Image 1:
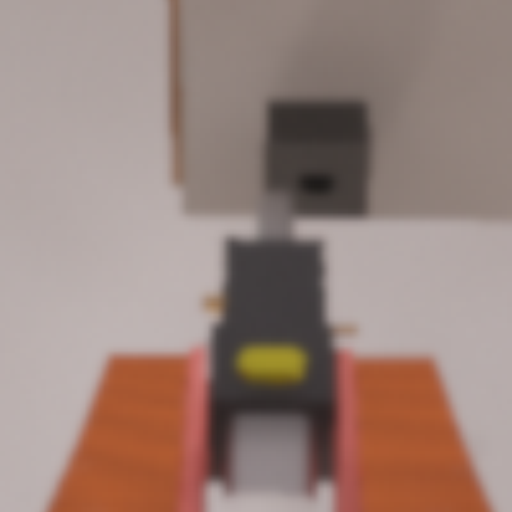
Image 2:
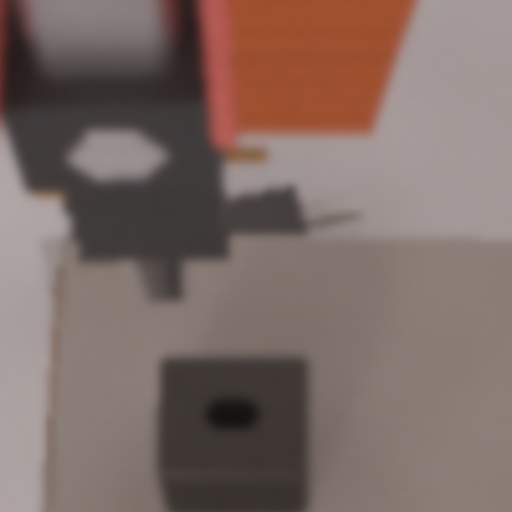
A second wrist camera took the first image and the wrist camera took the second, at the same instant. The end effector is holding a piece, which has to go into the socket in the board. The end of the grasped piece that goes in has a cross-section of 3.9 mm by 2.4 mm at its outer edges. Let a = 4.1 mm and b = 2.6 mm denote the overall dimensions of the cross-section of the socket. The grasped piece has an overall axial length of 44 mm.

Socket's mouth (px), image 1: (317, 183)
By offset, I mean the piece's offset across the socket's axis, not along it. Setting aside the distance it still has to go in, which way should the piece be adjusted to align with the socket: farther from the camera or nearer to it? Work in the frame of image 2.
Nearer
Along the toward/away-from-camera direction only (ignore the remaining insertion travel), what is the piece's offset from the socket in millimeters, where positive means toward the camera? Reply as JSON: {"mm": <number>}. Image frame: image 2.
{"mm": -5.7}
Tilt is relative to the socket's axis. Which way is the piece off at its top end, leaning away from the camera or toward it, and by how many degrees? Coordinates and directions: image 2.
Toward the camera, 2.1°
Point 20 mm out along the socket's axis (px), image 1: (319, 297)
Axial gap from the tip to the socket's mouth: 10.9 mm
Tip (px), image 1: (275, 200)
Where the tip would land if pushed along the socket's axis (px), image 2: (175, 351)
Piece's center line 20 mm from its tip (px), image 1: (273, 331)
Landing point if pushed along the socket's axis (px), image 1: (276, 142)
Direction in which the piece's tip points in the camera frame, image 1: [0.02, -0.62, 0.79]
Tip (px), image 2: (163, 288)
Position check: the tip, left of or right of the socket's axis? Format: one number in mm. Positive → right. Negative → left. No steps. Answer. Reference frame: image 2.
-3.5
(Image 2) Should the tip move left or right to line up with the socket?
Right
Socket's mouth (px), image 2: (232, 413)
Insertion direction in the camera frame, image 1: [0.02, -0.59, 0.81]
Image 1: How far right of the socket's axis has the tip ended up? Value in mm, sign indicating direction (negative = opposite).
-4.3
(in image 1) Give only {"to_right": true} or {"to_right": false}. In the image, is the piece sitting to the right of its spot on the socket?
{"to_right": false}
